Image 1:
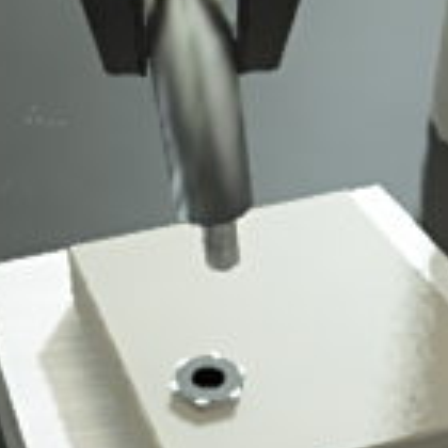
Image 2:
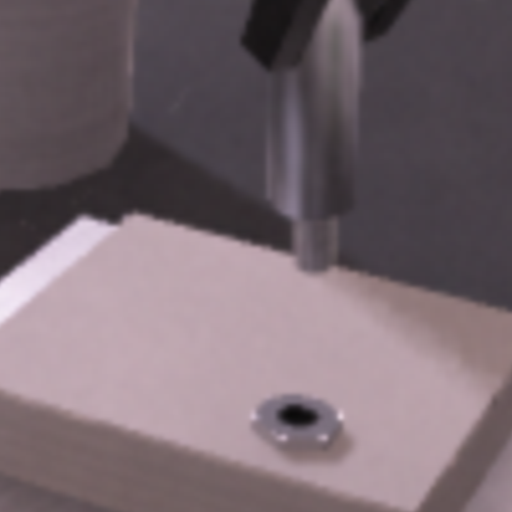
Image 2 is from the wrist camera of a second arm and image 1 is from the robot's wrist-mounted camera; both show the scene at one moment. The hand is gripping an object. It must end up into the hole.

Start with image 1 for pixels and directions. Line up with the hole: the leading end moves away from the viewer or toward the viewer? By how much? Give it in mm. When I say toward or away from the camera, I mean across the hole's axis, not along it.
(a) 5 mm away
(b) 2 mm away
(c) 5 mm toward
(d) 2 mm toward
d
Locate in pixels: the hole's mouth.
[208, 377]
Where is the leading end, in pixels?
[223, 264]
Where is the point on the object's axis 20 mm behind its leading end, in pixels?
[206, 151]
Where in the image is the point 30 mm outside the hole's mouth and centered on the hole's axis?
[208, 226]
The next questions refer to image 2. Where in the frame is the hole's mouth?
[297, 416]
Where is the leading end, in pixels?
[314, 267]
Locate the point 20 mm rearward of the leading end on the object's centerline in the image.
[314, 138]
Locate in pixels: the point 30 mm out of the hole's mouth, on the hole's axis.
[316, 222]
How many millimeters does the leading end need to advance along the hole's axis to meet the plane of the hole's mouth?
22 mm
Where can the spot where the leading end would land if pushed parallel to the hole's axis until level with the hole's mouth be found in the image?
[300, 406]
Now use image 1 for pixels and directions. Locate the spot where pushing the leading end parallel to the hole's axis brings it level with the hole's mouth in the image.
[222, 371]
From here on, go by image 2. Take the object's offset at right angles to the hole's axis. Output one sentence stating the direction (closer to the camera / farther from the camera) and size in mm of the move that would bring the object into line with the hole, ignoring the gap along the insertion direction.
Move it 3 mm closer to the camera.
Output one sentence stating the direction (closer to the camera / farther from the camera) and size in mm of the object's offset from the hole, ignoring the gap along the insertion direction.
The object is 3 mm farther from the camera.
